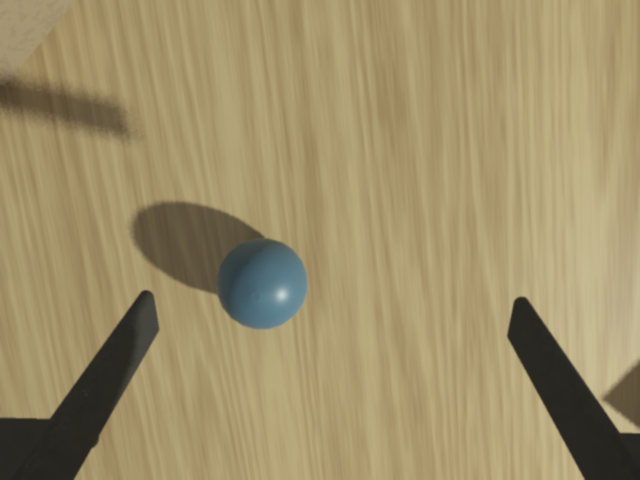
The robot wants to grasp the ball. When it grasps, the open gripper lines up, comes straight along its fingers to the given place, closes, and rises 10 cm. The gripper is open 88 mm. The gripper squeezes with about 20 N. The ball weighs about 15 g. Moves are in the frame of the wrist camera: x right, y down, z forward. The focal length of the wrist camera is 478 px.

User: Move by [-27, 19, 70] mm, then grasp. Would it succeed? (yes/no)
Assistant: no

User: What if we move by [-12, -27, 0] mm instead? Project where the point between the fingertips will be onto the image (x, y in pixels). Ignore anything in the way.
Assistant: [282, 206]

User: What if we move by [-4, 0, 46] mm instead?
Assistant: [317, 294]

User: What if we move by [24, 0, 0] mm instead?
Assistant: [426, 315]

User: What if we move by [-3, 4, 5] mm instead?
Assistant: [319, 326]

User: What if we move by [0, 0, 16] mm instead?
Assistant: [330, 306]

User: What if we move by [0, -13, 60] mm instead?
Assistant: [327, 255]

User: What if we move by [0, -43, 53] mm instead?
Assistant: [328, 171]

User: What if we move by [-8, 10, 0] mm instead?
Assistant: [300, 357]
